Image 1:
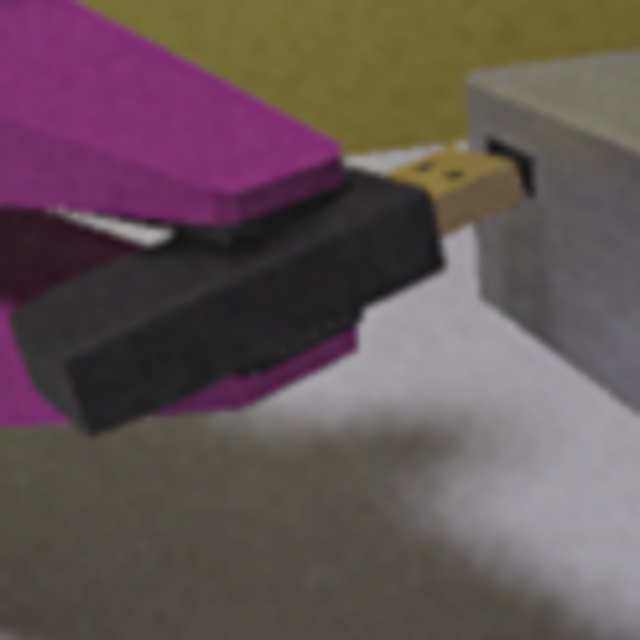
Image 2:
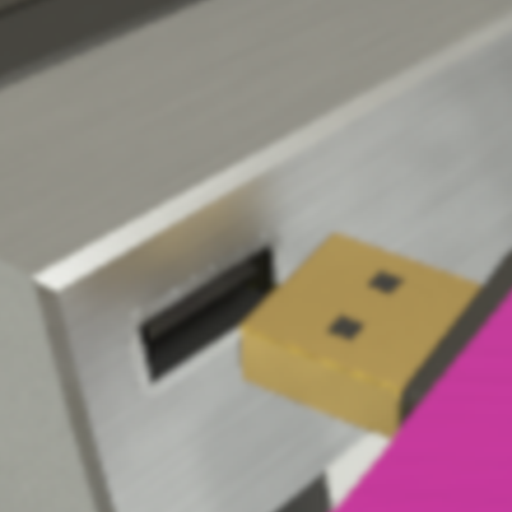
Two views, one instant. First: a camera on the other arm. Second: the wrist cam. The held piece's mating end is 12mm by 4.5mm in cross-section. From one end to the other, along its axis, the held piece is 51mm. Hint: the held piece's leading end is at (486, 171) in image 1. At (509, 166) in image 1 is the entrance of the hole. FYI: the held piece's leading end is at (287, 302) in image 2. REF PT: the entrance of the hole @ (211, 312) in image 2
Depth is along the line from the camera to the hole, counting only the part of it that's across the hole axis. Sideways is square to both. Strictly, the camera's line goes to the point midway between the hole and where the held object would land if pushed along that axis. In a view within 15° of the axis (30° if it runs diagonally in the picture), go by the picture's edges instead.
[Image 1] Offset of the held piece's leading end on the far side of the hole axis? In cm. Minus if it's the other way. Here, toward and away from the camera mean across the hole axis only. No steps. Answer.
-0.3
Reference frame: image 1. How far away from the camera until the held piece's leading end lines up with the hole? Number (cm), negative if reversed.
0.3
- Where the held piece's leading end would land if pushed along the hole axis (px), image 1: (521, 166)
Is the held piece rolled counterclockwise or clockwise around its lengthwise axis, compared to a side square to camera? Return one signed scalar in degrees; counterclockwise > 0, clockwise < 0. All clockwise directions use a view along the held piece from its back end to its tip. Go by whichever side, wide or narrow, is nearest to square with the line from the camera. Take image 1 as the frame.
-23
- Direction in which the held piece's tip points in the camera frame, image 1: [0.80, -0.42, 0.43]
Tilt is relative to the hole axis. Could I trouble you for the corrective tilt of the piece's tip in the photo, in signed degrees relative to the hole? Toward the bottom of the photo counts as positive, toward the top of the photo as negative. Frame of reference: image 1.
+12°
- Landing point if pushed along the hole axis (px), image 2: (242, 282)
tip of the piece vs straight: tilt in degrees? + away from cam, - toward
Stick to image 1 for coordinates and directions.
+10°
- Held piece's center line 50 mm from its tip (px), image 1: (57, 369)
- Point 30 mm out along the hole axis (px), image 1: (242, 214)
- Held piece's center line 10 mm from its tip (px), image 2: (426, 355)
